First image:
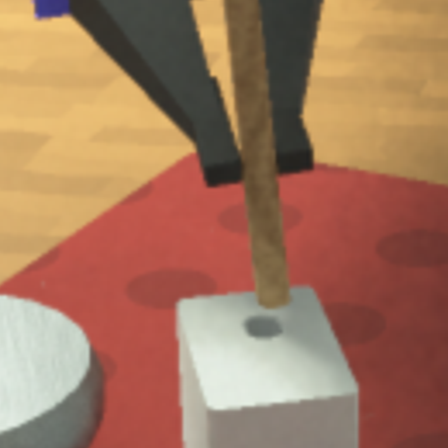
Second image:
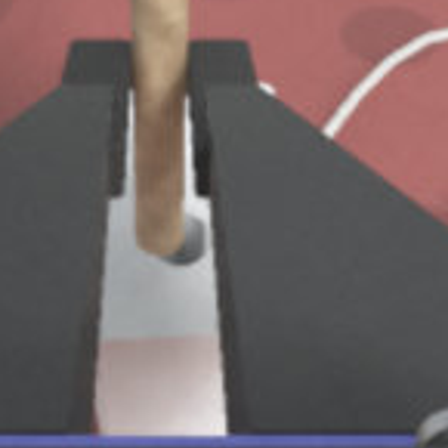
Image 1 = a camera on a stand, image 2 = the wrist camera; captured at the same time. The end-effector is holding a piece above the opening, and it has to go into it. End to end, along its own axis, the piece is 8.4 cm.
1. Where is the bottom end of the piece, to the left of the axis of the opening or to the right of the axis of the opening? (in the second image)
Left
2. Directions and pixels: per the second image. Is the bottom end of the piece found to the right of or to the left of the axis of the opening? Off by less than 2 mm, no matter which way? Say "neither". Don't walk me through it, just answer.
Left
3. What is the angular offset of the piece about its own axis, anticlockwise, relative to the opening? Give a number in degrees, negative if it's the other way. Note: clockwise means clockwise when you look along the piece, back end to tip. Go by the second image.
0.0
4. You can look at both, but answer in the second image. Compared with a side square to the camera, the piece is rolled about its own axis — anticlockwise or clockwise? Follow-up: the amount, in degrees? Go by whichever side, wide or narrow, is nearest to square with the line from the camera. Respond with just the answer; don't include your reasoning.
0.0°
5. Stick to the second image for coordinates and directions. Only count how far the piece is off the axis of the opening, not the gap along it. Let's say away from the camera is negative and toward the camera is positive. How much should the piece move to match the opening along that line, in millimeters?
-2.9 mm
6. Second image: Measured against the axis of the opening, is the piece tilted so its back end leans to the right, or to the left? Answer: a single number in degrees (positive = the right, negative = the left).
4.0
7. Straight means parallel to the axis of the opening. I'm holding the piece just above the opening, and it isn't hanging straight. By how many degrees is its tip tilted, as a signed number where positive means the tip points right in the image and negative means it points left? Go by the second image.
-4.0°
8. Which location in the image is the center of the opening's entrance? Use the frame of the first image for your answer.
(263, 326)
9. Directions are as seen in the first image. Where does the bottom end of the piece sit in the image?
(273, 298)
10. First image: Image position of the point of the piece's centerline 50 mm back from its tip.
(252, 103)
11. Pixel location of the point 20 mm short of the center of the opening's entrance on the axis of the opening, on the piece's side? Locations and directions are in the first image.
(260, 250)
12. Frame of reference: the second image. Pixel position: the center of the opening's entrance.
(180, 235)
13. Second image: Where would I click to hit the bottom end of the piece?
(159, 228)
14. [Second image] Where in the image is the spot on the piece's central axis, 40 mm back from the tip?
(159, 35)
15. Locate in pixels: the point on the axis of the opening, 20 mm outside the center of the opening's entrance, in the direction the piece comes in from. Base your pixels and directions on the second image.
(172, 149)
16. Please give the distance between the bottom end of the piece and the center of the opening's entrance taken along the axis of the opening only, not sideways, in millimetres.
5.6 mm
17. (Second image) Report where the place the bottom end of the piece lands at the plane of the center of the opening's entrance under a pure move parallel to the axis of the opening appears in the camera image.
(161, 251)
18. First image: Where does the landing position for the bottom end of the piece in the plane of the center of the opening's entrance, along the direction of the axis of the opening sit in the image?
(274, 319)
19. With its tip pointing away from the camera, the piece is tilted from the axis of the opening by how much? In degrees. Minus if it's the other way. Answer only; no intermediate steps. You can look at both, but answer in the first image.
0.4
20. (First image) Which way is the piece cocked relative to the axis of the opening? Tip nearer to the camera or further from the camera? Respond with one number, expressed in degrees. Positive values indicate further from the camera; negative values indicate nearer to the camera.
0.4
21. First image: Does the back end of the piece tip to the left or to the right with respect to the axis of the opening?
Left
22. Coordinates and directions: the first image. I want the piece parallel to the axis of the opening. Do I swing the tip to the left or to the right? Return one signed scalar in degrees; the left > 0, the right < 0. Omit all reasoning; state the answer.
4.0
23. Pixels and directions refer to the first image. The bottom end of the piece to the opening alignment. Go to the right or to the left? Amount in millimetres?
Left, 2.6 mm
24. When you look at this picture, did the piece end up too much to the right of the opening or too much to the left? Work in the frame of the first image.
right
